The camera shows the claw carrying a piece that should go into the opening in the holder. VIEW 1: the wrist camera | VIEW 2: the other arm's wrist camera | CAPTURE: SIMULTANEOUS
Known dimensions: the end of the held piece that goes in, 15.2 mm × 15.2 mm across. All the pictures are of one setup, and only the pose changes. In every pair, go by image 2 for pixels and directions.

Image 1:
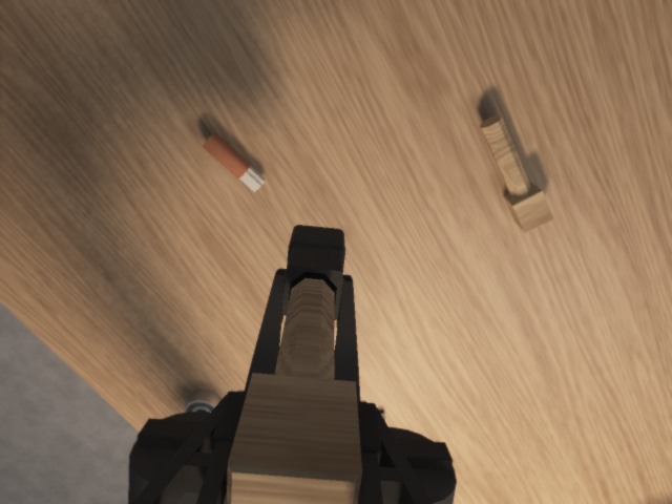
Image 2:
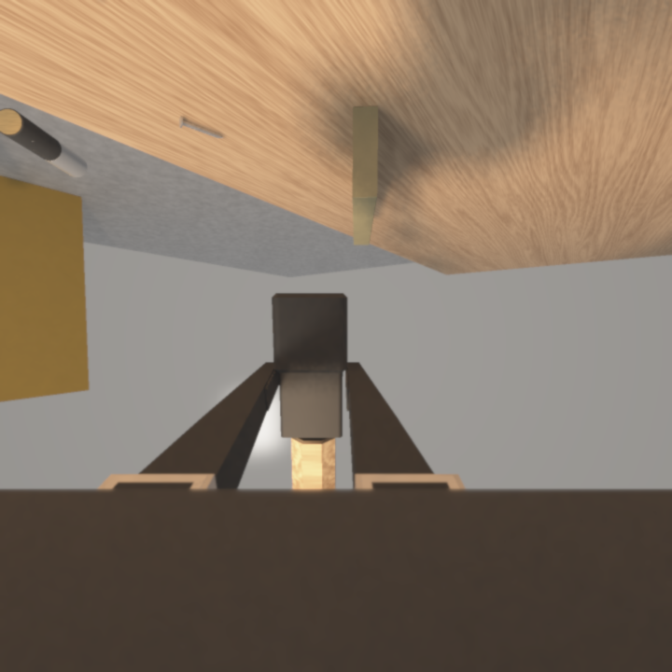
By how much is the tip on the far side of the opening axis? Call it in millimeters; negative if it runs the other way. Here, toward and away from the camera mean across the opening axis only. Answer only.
0

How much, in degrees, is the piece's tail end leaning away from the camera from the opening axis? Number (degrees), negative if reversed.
0.0
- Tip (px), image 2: x=313, y=432
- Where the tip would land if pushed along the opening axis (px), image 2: x=313, y=424
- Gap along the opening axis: 3 mm

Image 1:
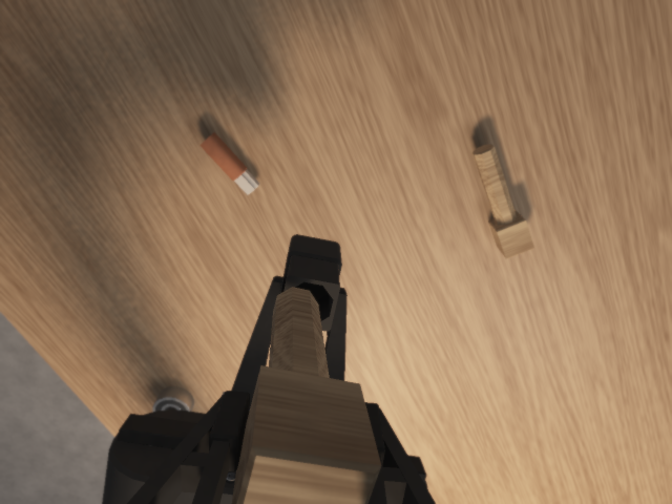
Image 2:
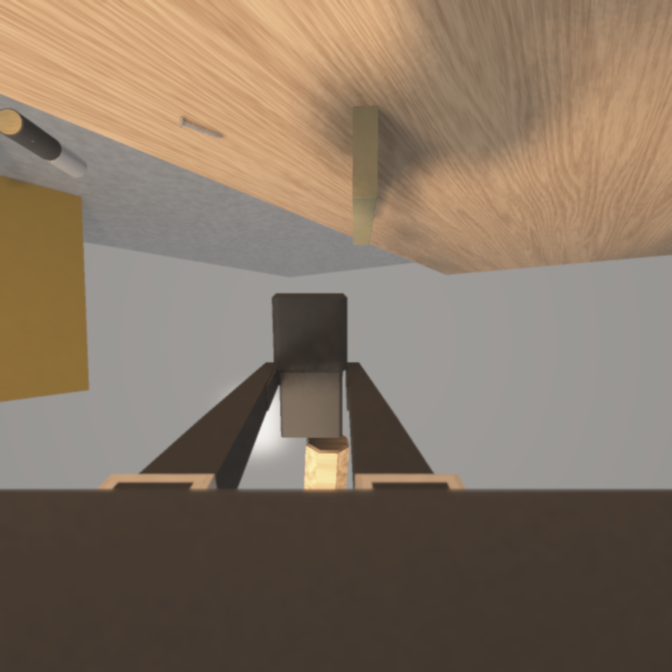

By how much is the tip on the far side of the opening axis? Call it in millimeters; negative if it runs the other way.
1

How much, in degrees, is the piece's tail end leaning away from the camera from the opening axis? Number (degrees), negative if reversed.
3.8
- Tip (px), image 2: x=327, y=439
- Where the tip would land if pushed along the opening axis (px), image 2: x=327, y=423
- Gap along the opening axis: 6 mm
